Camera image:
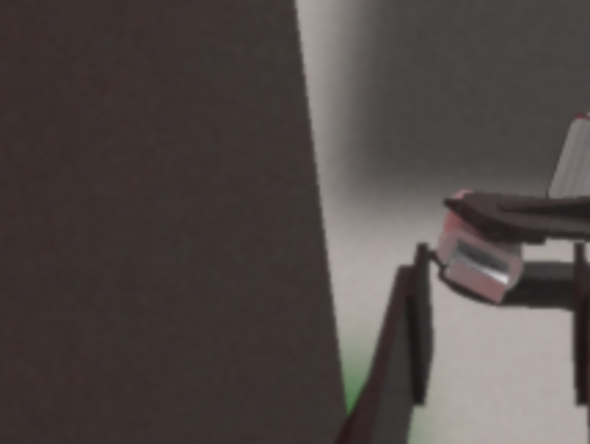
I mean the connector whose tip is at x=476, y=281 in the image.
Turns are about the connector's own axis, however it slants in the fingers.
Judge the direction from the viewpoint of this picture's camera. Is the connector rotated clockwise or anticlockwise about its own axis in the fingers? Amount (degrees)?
10° clockwise

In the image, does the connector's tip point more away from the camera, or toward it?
toward

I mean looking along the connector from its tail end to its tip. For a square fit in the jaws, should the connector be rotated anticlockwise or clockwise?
clockwise
